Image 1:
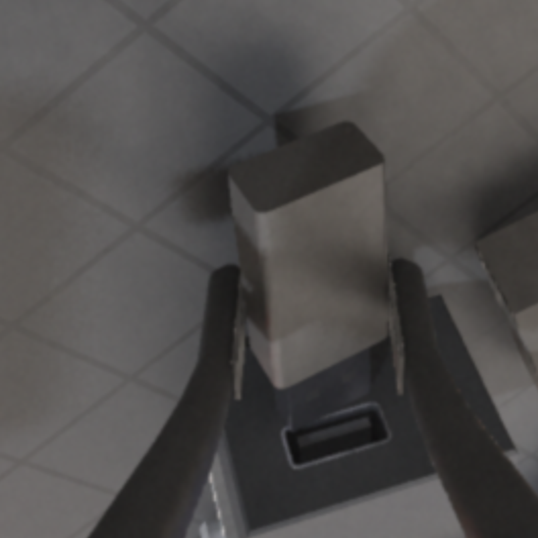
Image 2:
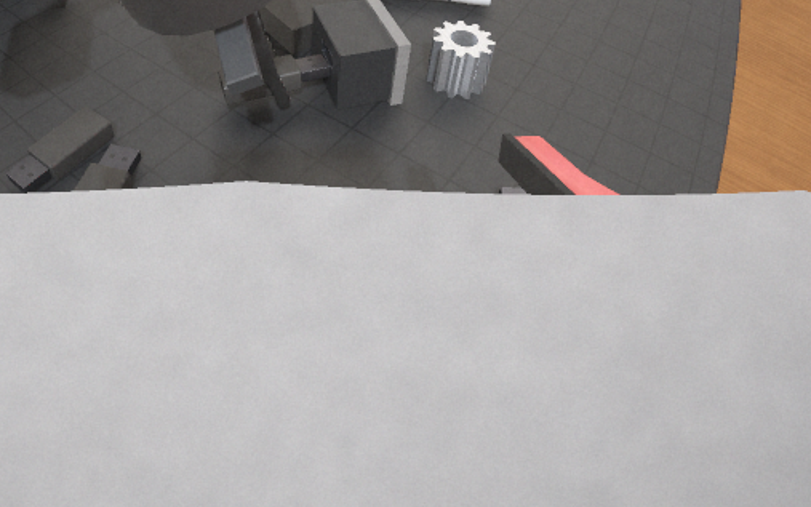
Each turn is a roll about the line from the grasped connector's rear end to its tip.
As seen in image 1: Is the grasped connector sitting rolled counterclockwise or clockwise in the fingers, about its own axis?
counterclockwise

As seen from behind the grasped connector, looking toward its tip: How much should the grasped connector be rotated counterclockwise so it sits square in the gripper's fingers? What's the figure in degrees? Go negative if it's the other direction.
-27.5

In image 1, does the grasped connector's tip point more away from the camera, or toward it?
away
